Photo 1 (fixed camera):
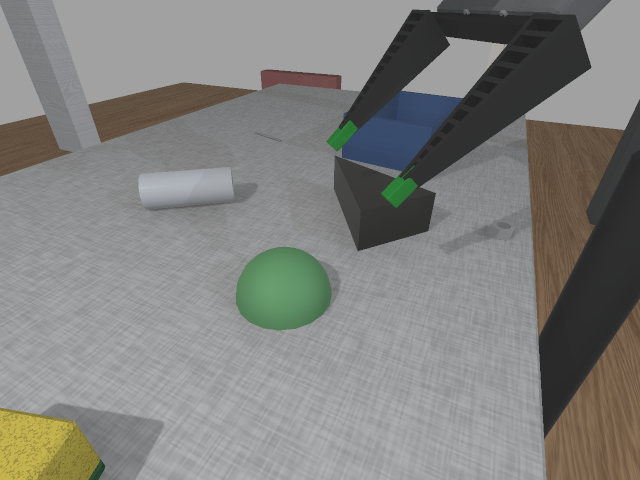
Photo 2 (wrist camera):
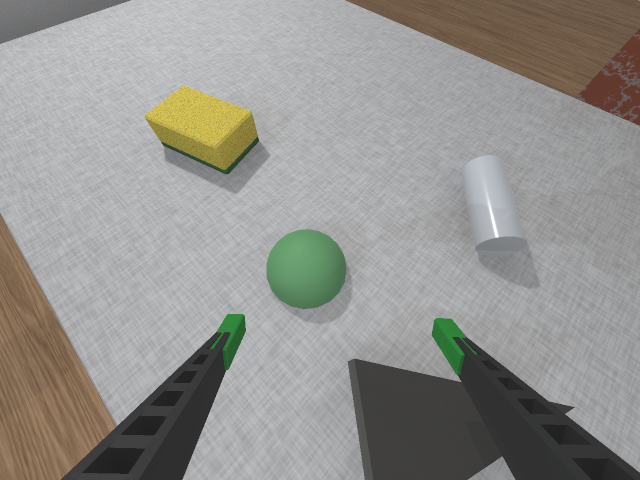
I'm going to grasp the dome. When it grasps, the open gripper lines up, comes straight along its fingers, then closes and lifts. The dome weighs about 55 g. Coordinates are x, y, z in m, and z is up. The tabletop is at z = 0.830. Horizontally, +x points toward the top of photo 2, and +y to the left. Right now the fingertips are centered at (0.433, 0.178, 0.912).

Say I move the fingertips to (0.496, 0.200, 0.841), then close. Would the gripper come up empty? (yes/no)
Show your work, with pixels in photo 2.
Open fingertips: (251, 260) and (359, 263)
Their height above the table: 0.011 m
Way in: clear.
The fingers overlap it by 0.028 m from their tips.
Width at the pads: 0.067 m
Once gripped, the pads press on it about 15° from head-on.
Weight: about 55 g
Center of mass: (306, 263)
The pads can hold that.
Answer: no

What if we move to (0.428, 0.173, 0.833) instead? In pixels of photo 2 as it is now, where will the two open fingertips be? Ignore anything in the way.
(277, 348) and (398, 350)

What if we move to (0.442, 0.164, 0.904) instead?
(279, 307) and (449, 311)

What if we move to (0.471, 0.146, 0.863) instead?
(313, 282) and (439, 284)
